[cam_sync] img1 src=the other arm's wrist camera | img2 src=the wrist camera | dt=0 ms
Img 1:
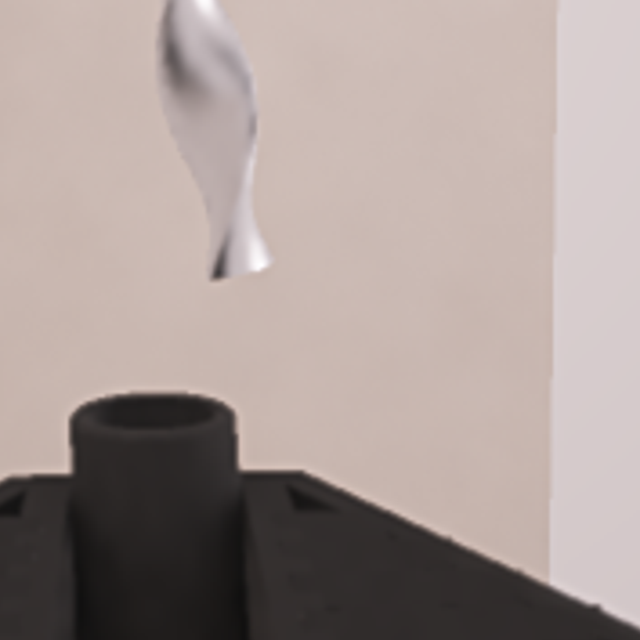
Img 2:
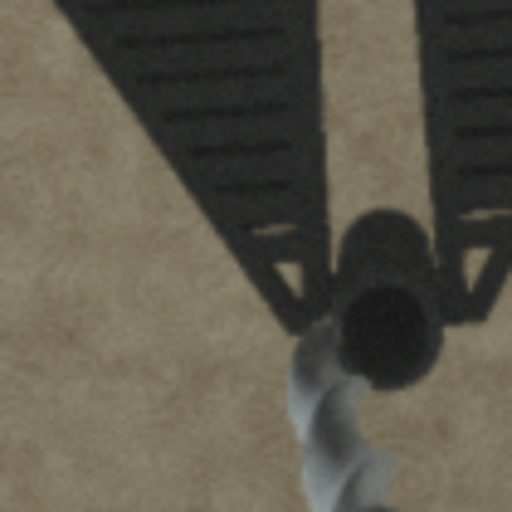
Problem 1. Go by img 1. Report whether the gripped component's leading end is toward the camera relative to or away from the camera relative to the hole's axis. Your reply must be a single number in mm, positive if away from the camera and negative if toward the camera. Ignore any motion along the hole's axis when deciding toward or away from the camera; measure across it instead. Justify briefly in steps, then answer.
Img 1: leading end at (240, 269), hole at (152, 411)
Img 2: leading end at (315, 350), hole at (386, 332)
Let g be the gap along the axis, d the offset away from img 1's camera, and s the offset to the right in img 1
s ≈ 7.7 mm
In img 1 it looks 10.0 mm out along the axis: 0.97 g + 0.24 d - 0.01 s = 10.0
In img 2 it looks 1.9 mm out along the axis: 0.26 g + 0.97 d + 0.03 s = 1.9
Solving: g = 10.7 mm, d = -1.1 mm
Final answer: -1.1

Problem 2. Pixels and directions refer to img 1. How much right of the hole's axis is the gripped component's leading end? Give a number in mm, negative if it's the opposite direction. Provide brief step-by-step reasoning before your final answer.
Leading end at (240, 269), hole at (152, 411)
Gap along the axis ≈ 10.7 mm
Pushed straight in, it lands at (249, 414)
Its miss has a component of 97.3 px right
Scale that way ≈ 12.6 px/mm
Offset = 97.3 / 12.6 = 7.7 mm
Final answer: +7.7

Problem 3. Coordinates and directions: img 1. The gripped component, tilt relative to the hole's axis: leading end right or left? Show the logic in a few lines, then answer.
Leading end at (240, 269)
20 mm back along its center line: (194, 23)
If it were straight, that would be at (224, 20)
The difference has a component of 30.1 px left
At about 11.73 px/mm, that's 30.1 / 11.73 = 2.6 mm
Its tail end leans asin(2.6 / 20) = 7° that way, so its leading end points right
Final answer: Right
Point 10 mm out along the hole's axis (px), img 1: (146, 278)
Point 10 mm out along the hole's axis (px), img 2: (386, 357)
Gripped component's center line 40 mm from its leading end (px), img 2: (356, 489)
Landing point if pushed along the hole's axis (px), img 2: (319, 323)
